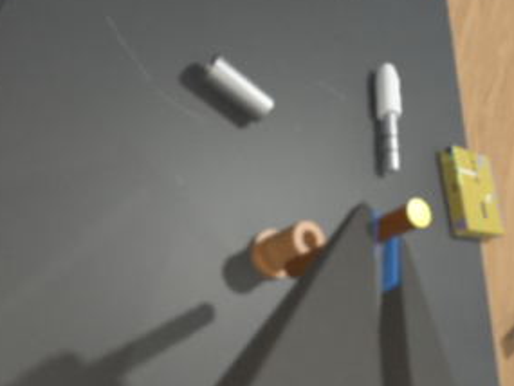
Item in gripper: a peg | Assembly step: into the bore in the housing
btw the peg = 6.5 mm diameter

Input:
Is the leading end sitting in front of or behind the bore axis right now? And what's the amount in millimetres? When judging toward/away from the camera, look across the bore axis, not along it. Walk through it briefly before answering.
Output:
Leading end at (292, 269), bore at (309, 239)
Gap along the axis ≈ 2.8 mm
Pushed straight in, it lands at (287, 271)
Its miss has a component of 32.7 px toward the viewer
Scale that way ≈ 2.32 px/mm
Offset = 32.7 / 2.32 = 14.1 mm
=> 14.1 mm in front
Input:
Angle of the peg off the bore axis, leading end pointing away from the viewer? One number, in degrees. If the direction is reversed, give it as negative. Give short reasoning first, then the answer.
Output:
Leading end at (292, 269)
50 mm back along its center line: (401, 220)
If it were straight, that would be at (415, 224)
The difference has a component of 10.9 px toward the viewer
At about 2.36 px/mm, that's 10.9 / 2.36 = 4.6 mm
Its back end leans asin(4.6 / 50) = 5° that way, so its leading end points away from the viewer
=> +5
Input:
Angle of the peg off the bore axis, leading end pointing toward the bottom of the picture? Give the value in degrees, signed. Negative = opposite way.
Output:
+3
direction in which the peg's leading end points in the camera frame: [-0.66, 0.27, 0.70]
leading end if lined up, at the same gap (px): (315, 237)
